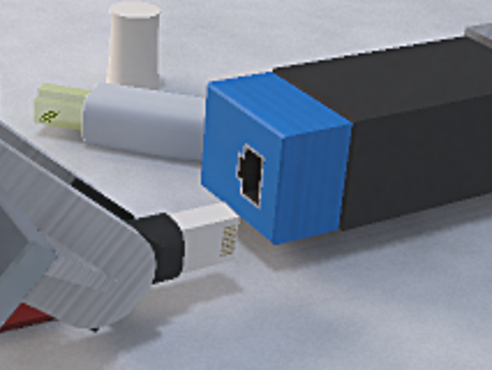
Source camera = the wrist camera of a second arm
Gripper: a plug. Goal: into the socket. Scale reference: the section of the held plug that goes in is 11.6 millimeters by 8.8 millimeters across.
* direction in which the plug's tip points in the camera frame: [0.85, -0.22, 0.48]
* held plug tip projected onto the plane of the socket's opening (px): [274, 220]
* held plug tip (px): [229, 231]
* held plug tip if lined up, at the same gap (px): [207, 185]
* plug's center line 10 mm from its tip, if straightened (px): [191, 240]
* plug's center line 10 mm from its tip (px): [191, 240]

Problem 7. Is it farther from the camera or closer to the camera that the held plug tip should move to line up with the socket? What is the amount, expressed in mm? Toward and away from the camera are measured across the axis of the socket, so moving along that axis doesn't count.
5.4 mm farther

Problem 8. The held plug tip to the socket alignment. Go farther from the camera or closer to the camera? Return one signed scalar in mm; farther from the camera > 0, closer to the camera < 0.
+5.4
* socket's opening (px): [252, 176]
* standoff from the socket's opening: 12.2 mm
